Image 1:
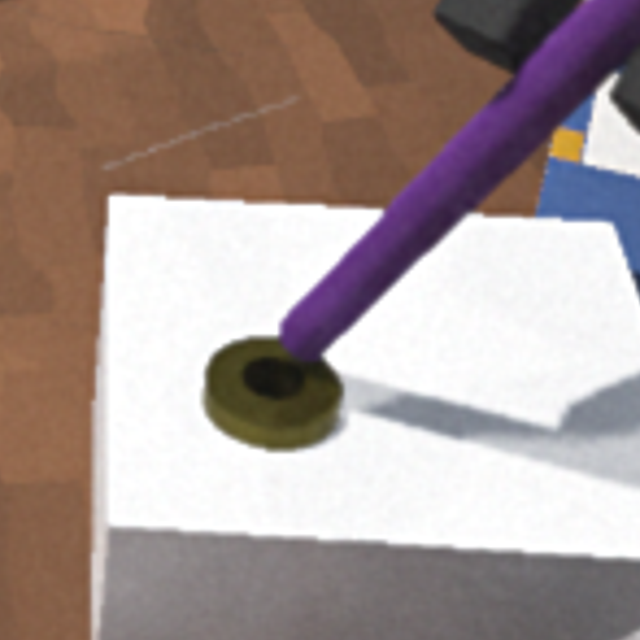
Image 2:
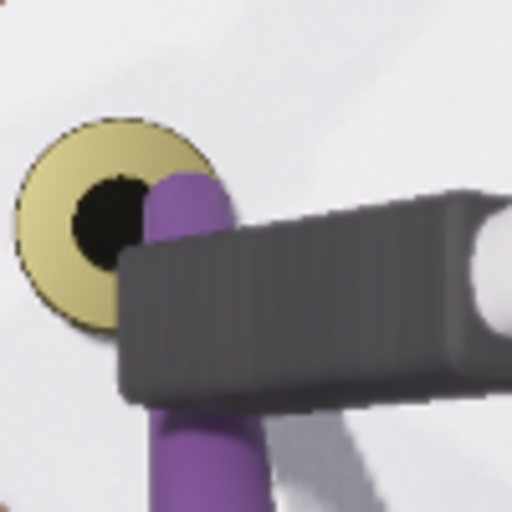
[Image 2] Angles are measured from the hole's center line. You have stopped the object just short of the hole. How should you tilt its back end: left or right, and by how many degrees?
Left, 3°
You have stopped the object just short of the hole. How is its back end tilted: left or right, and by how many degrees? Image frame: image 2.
Right, 3°
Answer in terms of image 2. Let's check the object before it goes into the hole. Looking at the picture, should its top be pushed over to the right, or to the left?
Left
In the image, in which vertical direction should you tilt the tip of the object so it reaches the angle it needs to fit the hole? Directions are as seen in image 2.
Down
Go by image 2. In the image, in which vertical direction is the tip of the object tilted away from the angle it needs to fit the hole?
Up
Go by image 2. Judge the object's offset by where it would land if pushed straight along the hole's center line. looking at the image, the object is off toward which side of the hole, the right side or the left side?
the right side
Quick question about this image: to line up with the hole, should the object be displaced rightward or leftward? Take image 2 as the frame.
It should be displaced leftward.
